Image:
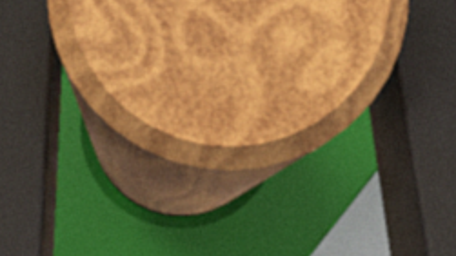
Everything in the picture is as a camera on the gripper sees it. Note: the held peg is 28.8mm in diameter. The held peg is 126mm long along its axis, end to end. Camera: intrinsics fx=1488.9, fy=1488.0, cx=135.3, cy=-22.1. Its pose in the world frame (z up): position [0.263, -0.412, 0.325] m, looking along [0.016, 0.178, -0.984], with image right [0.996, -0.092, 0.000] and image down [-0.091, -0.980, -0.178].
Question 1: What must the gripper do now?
It's lined up and straight, so guide it straight in.
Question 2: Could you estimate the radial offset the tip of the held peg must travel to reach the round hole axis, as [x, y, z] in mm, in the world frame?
[0.0, 0.0, 0.0]
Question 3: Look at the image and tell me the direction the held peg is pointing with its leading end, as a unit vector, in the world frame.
[0.00, -0.01, -1.00]
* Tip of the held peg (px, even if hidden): (180, 124)
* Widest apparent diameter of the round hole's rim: 176 px
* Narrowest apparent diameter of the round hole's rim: 173 px
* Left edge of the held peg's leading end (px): (102, 124)
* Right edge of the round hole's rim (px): (267, 127)
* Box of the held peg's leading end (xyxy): [102, 47, 259, 203]
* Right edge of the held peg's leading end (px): (259, 124)
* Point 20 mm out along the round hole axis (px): (183, 116)
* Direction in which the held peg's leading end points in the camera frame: [0.00, 0.18, 0.98]
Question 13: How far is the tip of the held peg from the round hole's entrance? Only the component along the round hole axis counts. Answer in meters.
Hard to tell from nearly end-on: about 0.0000 to 0.0260 m. A side view would settle it.
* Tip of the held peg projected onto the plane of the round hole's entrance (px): (180, 127)
